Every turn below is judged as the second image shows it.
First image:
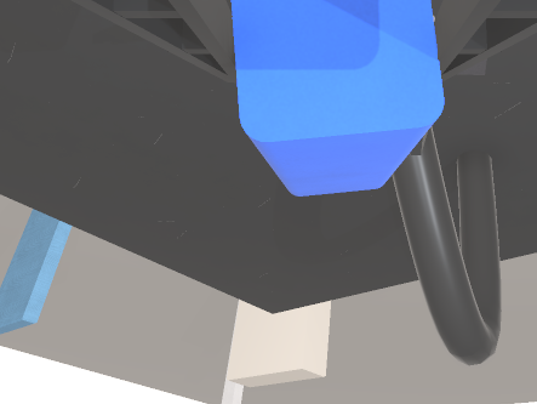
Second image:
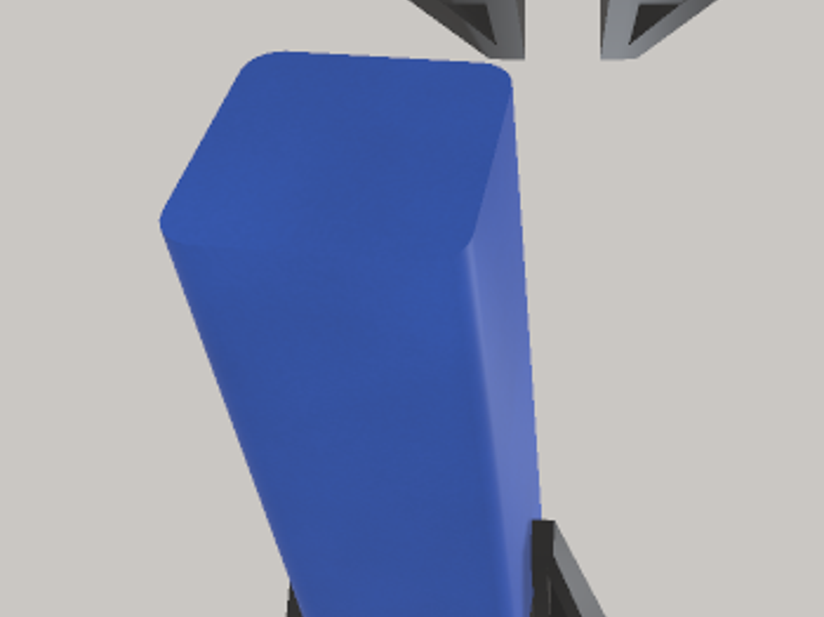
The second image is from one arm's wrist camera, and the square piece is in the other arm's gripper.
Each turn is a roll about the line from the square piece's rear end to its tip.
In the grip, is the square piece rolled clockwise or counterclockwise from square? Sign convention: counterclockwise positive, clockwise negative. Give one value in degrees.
-6
